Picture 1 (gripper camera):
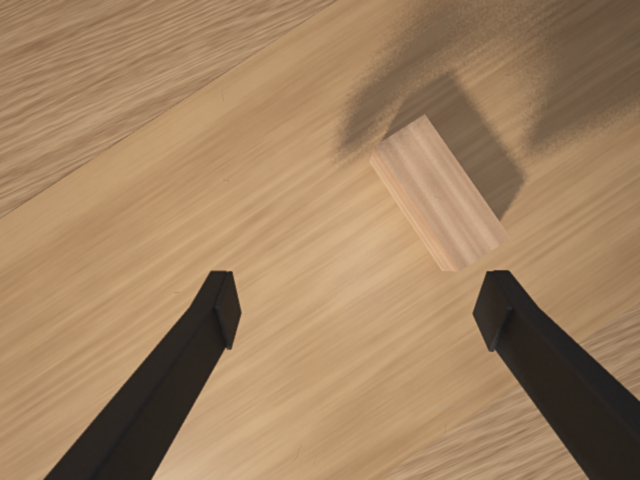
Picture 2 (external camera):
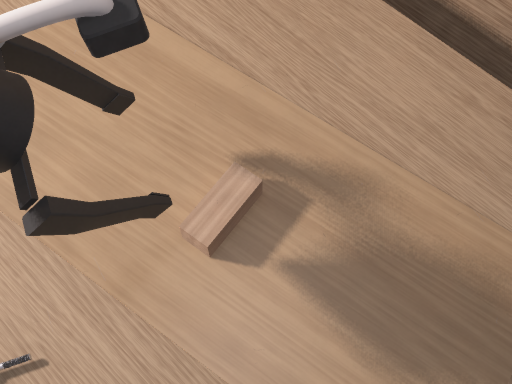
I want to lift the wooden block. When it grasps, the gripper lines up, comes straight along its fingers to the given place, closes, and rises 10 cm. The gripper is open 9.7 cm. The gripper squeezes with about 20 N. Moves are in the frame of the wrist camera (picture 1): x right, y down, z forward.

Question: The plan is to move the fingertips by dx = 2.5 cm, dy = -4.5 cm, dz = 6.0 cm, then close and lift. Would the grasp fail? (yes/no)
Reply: yes

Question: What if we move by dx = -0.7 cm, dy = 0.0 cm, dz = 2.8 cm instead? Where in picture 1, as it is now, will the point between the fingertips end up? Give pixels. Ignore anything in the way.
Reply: [336, 282]

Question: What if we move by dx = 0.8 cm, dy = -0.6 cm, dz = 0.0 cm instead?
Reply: [375, 278]

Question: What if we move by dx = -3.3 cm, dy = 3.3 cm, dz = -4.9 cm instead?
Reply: [251, 449]

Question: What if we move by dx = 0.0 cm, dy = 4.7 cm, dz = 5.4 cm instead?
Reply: [346, 361]
